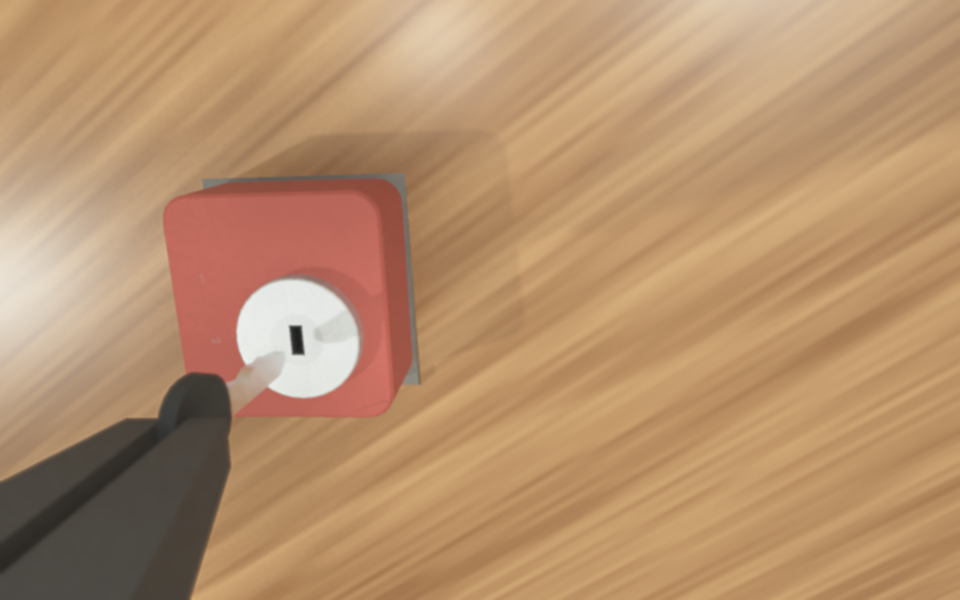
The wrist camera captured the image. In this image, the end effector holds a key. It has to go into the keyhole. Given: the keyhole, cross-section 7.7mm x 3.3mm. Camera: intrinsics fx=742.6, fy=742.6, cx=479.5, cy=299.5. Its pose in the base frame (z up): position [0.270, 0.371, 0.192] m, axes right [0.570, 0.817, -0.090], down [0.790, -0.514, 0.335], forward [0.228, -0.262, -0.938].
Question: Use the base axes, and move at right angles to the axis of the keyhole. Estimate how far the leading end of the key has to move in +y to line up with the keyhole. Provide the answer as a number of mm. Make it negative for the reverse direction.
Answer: 2.3
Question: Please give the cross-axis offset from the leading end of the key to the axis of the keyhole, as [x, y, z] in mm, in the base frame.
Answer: [-0.2, 2.3, -0.1]
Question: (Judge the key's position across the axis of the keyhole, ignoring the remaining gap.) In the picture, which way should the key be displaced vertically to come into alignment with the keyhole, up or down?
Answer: Up
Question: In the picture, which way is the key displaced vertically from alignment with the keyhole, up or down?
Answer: Down
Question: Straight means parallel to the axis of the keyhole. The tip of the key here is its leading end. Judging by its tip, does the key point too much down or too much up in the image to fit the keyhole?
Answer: up
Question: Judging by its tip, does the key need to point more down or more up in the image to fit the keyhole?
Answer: down
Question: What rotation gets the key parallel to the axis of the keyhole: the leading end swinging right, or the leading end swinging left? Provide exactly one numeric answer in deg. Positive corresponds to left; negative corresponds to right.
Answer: 7.7
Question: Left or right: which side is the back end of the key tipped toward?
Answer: Left
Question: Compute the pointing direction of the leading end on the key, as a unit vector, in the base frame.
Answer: [0.10, 0.10, -0.99]
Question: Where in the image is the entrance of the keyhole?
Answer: [296, 340]
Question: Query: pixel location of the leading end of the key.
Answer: [280, 355]
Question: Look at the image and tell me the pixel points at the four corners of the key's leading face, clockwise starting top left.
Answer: [274, 350], [285, 351], [285, 360], [275, 359]
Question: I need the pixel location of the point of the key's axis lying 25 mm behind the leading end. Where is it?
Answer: [220, 402]
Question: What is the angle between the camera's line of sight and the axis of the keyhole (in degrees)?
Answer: 26.7°
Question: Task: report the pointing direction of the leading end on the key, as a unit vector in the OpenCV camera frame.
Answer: [0.22, -0.31, 0.92]
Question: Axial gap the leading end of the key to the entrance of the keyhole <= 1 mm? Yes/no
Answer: no
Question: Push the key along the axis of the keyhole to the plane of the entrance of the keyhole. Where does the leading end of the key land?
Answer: [290, 345]
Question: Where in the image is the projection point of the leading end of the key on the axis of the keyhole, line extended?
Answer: [287, 349]
